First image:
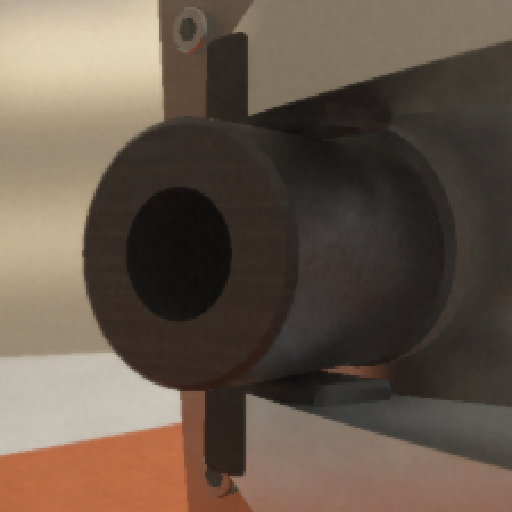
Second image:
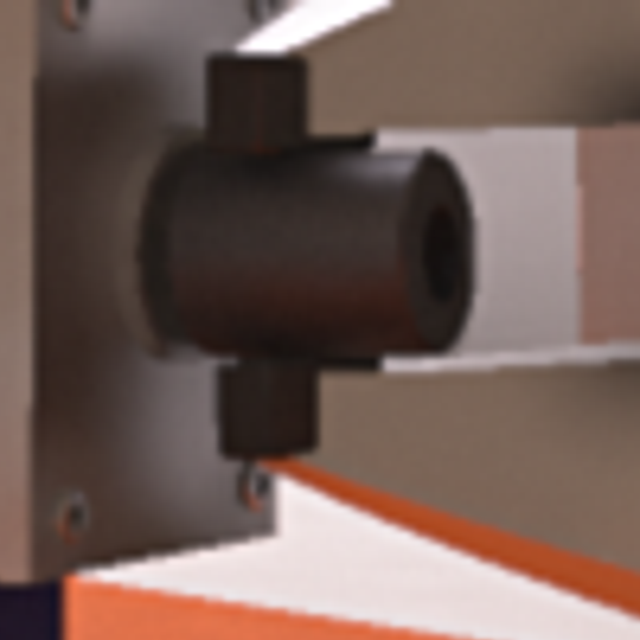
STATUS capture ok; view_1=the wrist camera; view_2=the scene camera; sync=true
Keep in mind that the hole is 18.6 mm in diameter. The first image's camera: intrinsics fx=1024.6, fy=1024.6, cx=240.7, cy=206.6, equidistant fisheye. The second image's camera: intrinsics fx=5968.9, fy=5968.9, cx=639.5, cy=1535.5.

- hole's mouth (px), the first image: (349, 244)
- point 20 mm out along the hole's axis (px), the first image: (185, 262)
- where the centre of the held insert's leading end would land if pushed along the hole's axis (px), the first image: (354, 253)

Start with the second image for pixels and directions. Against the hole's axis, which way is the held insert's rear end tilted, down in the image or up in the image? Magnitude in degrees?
up, 5°

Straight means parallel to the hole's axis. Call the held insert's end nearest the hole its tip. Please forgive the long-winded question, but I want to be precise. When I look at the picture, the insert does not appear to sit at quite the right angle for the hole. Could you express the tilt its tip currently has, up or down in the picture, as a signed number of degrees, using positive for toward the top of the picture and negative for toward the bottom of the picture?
-5°
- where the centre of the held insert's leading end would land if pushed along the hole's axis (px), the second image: (199, 254)
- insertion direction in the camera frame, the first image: [0.66, -0.03, 0.75]
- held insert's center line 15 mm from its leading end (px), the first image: (242, 254)

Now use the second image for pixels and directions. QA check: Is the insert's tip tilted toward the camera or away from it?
The tip is tilted 6° toward the camera.

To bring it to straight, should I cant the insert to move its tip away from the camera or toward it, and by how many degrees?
Tip away from the camera, 6°

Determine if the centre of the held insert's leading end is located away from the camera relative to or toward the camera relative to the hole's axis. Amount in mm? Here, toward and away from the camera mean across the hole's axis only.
away, 0.5 mm
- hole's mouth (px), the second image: (197, 245)
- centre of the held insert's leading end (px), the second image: (212, 255)
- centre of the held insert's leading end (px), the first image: (344, 254)
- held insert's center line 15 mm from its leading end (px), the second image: (364, 254)

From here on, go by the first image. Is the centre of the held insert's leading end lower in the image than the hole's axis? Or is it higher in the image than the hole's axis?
lower

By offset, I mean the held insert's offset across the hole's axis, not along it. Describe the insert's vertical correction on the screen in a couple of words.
Move it up

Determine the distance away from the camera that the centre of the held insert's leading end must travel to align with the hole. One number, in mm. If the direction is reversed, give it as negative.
0.4
